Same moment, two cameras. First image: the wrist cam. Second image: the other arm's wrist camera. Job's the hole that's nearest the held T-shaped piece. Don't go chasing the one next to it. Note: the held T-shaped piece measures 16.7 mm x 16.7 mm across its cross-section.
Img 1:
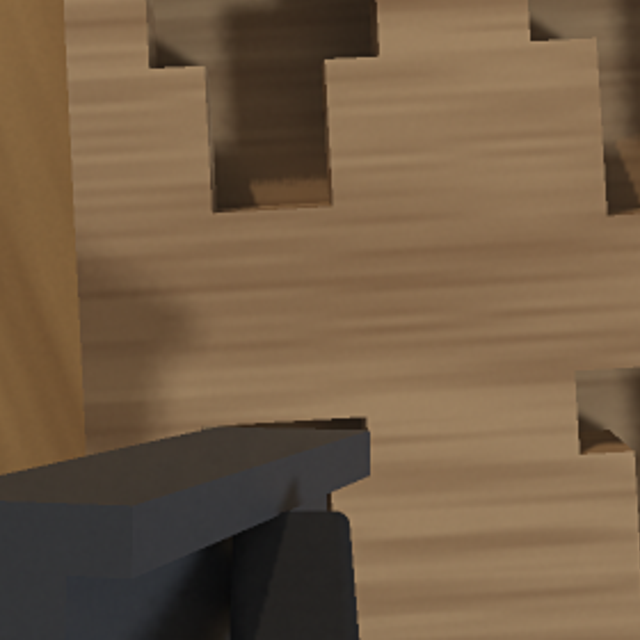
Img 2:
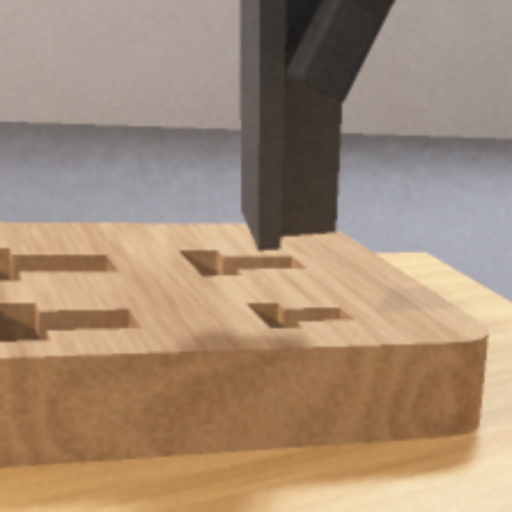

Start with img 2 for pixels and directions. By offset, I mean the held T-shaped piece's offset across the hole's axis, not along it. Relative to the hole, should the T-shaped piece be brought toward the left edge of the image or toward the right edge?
It should be brought toward the right edge.
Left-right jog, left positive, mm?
-3.4 mm
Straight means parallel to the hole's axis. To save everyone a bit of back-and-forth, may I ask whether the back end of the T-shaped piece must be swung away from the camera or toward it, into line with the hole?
Away
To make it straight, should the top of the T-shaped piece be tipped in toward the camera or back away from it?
It should be tipped 18.2 degrees back away from the camera.
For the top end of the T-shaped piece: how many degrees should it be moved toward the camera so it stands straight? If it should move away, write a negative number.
-18.2°
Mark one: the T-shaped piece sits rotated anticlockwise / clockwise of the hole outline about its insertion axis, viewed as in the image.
clockwise
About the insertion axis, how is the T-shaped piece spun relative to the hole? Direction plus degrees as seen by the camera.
CW 2.4°
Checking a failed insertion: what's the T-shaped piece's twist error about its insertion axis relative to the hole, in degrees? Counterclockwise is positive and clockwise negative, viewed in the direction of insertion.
-2.4°
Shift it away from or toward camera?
Away
